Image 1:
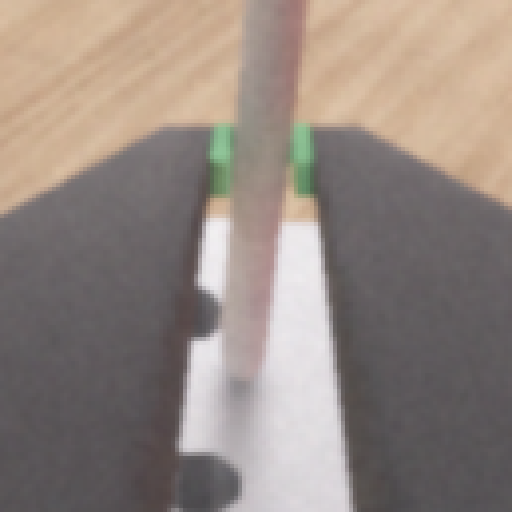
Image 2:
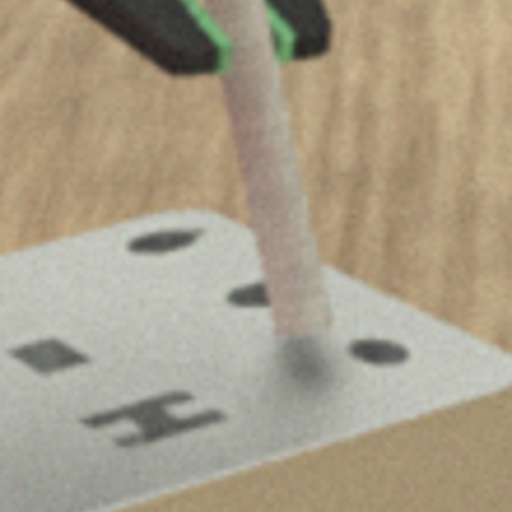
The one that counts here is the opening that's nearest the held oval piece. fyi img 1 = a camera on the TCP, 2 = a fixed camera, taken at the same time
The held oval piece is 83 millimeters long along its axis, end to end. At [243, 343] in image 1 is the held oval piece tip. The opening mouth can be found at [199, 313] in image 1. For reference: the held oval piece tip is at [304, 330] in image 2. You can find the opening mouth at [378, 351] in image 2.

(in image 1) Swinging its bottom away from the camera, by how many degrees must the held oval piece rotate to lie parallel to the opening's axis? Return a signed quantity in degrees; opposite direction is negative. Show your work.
If it were straight, the held oval piece would be seen about 50° from end-on
It's seen about 35° from end-on
Its rear end leans 50 - 35 = 15° nearer to the camera, so its bottom points further from the camera
Answer: -15

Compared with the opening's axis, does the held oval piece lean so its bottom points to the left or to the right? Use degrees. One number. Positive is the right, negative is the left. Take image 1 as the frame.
1

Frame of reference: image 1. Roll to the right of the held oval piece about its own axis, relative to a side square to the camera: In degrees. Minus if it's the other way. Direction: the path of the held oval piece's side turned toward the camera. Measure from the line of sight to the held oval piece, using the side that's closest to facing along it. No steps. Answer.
3

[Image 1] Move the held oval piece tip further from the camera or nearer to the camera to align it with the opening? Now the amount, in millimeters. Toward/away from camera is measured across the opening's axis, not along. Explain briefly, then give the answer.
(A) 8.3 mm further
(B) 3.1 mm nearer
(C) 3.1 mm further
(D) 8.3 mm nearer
Image 1: bottom at [243, 343], opening at [199, 313]
Image 2: bottom at [304, 330], opening at [378, 351]
Let g be the gap along the axis, d the offset away from image 1's camera, and s the offset to the right in image 1
s ≈ 6.4 mm
In image 1 it looks -3.5 mm out along the axis: 0.78 g + 0.63 d - 0.01 s = -3.5
In image 2 it looks 3.9 mm out along the axis: 0.94 g - 0.31 d - 0.13 s = 3.9
Solving: g = 2.3 mm, d = -8.3 mm
Answer: A

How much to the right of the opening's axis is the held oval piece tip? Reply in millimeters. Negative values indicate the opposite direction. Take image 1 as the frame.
6.4

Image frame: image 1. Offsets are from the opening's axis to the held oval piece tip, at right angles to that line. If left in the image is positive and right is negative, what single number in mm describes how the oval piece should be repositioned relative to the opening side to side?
+6.4 mm

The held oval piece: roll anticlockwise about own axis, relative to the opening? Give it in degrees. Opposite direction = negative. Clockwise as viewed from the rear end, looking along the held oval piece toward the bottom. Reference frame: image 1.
-1
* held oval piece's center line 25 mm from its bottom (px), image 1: [254, 224]
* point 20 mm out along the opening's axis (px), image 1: [209, 194]
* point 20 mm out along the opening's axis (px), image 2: [359, 204]
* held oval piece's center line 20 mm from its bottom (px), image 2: [272, 179]
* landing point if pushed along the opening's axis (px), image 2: [307, 347]
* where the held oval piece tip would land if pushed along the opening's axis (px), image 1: [242, 356]

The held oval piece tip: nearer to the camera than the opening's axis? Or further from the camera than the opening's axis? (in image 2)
further

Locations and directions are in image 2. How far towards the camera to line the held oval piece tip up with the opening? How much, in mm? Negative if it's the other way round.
5.3
